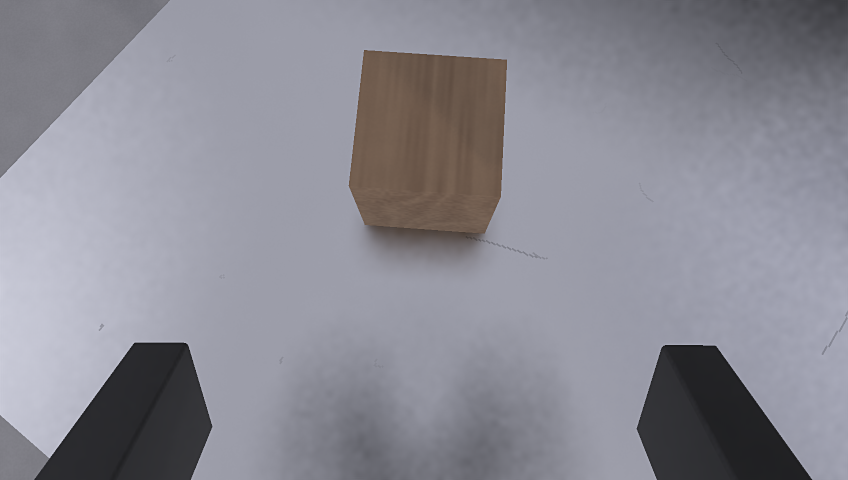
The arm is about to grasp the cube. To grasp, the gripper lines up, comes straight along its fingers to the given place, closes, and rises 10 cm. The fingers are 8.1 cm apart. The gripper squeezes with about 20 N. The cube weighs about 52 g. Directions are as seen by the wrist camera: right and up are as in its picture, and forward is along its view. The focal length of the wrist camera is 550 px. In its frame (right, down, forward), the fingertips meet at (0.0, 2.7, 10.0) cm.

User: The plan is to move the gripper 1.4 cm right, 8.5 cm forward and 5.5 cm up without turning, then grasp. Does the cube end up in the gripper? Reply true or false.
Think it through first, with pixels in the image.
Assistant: Open fingertips: (345, 156) and (586, 157)
Their height above the table: 2.2 cm
Way in: clear.
The fingers overlap it by 3.0 cm from their tips.
Width at the pads: 4.4 cm
Once gripped, the pads press on it head-on.
Weight: about 52 g
Center of mass: (429, 149)
The pads can hold that.
Answer: true
